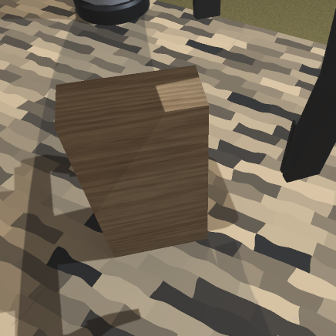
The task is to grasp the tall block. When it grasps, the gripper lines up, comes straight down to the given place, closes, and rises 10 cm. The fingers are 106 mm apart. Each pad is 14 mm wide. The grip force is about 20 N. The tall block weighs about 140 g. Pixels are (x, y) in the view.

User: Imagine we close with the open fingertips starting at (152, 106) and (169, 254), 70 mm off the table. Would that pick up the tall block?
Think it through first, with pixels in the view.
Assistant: Way in: clear.
The fingers overlap it by 56 mm from their tips.
Width at the pads: 29 mm
Once gripped, the pads press on it head-on.
Weight: about 140 g
Center of mass: (147, 178), 7 mm horizontally from the middle of where it's gripped
The pads can hold that.
Answer: Yes.
